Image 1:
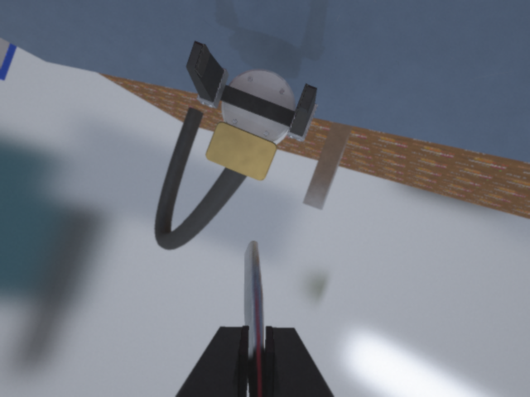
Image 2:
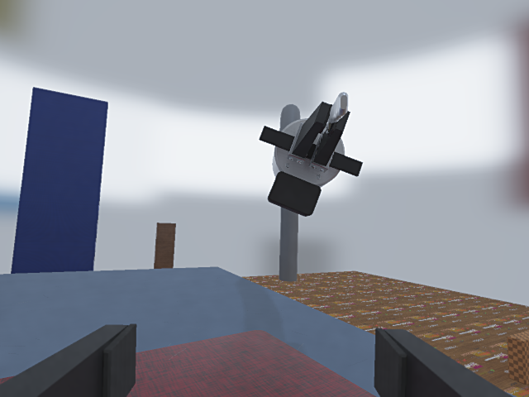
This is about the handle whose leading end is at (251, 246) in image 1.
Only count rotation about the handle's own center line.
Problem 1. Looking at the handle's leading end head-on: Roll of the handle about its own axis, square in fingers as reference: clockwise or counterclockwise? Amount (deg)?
Counterclockwise, 20.6 degrees
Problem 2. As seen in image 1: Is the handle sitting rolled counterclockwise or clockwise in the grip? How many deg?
Clockwise, 20.6 degrees
